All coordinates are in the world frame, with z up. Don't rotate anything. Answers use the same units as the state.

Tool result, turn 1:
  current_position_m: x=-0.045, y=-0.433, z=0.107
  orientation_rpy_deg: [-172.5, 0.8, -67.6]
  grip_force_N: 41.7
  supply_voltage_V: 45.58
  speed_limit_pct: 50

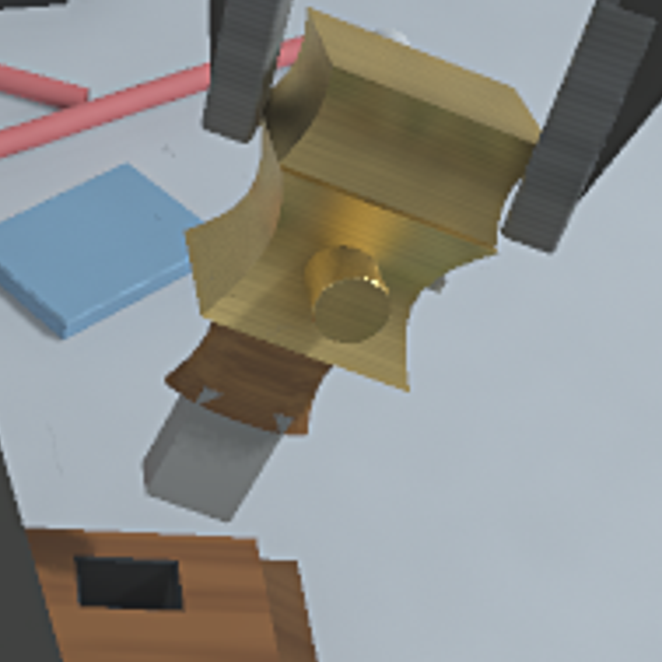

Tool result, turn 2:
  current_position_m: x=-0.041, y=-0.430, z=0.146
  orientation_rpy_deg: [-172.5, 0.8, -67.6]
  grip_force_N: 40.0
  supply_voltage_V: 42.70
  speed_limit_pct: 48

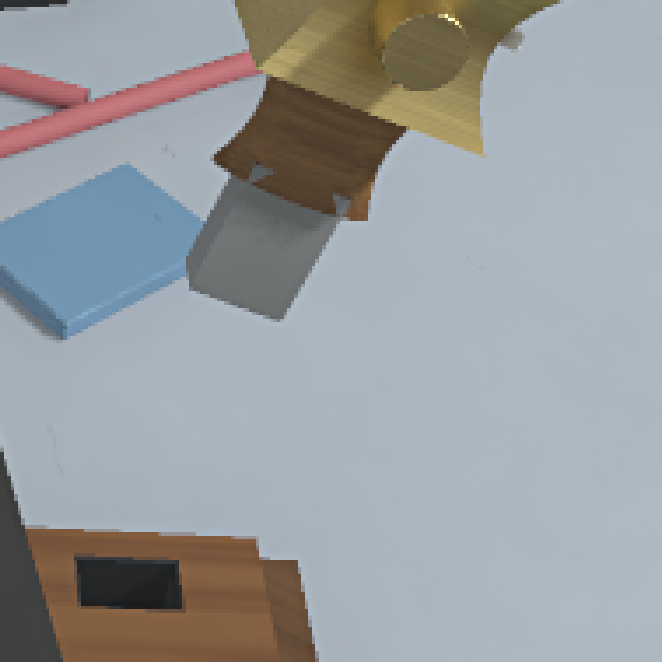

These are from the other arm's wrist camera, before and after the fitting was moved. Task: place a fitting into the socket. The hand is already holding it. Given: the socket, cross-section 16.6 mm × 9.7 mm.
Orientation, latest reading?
[-172.5, 0.8, -67.6]
